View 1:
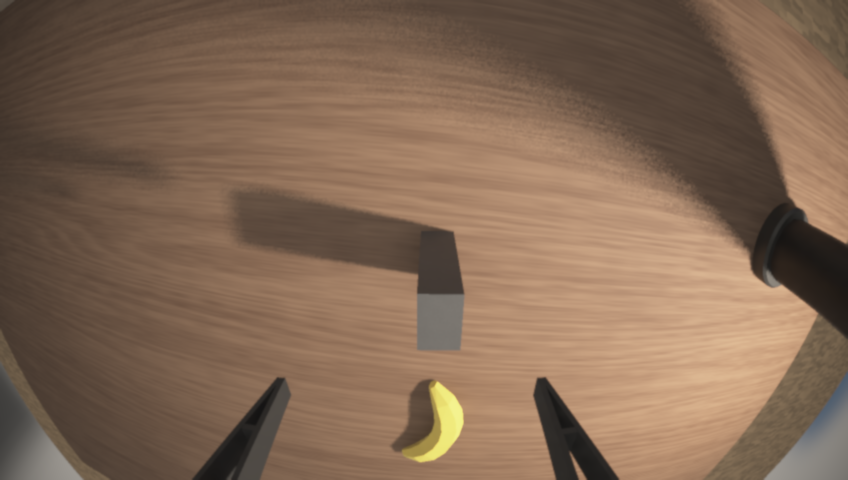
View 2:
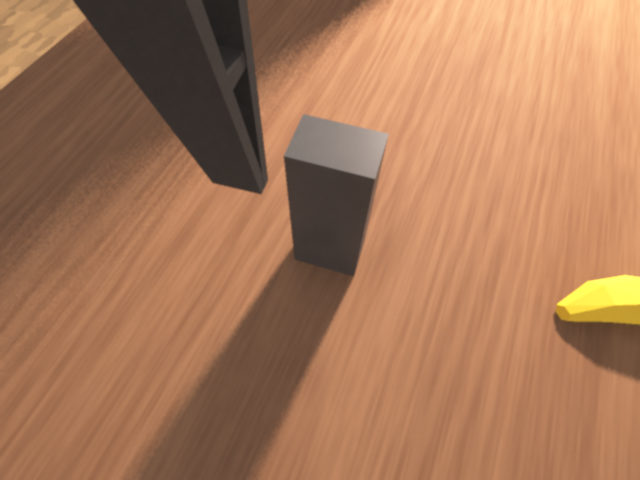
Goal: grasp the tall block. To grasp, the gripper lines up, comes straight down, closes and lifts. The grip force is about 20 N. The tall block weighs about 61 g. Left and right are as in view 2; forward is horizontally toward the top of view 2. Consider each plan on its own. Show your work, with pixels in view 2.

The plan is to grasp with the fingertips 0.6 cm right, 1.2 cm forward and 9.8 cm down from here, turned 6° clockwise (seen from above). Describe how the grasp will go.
Open fingertips: (286, 295) and (357, 139)
Their height above the table: 4.0 cm
Way in: clear.
The fingers overlap it by 4.6 cm from their tips.
Width at the pads: 2.3 cm
Once gripped, the pads press on it head-on.
Weight: about 61 g
Center of mass: (332, 208), 0.3 cm horizontally from the middle of where it's gripped
The pads can hold that.
Answer: It's held firmly, and lifts cleanly.

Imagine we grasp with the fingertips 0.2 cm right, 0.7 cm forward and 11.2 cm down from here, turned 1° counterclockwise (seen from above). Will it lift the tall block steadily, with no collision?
Open fingertips: (292, 321) and (339, 161)
Their height above the table: 2.6 cm
Way in: clear.
The fingers overlap it by 5.9 cm from their tips.
Width at the pads: 2.3 cm
Once gripped, the pads press on it head-on.
Weight: about 61 g
Center of mass: (332, 208), 0.5 cm horizontally from the middle of where it's gripped
The pads can hold that.
Answer: Yes
